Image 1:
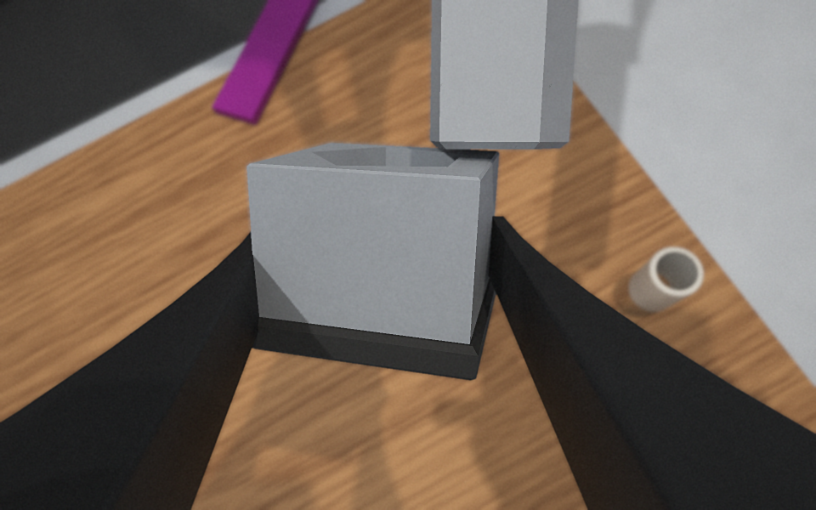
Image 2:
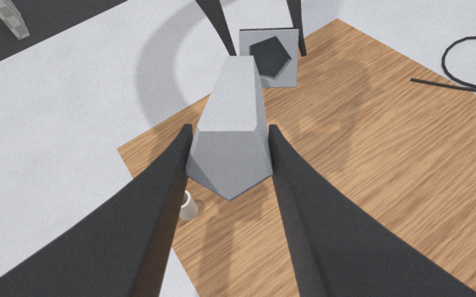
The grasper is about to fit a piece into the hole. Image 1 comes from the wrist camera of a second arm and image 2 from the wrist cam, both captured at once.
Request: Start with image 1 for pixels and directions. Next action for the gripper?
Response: Tilt the piece's back end 5° closer to the camera, pivoting on its tip. Turn it 19° counterclockwise, as seen from its back end. Move the piece 18.5 mm left and 4.7 mm closer to the camera. Then slide it straight in.
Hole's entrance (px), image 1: [389, 156]
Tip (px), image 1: [494, 148]
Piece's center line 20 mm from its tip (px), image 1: [499, 28]
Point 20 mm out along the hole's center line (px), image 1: [390, 31]
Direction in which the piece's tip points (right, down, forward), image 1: [0.00, 0.98, 0.22]
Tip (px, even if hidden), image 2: [240, 73]
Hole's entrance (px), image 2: [268, 59]
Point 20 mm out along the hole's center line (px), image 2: [268, 62]
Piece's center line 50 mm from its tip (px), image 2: [237, 95]
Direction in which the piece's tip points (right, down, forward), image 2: [0.04, -0.43, 0.90]
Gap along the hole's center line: 1.4 mm
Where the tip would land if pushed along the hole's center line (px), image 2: [240, 73]
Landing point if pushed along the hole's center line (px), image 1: [494, 156]
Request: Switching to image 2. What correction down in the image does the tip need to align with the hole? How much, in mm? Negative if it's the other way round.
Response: -8.3
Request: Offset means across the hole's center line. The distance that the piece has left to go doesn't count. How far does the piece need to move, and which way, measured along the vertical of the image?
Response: 8.3 mm toward the top
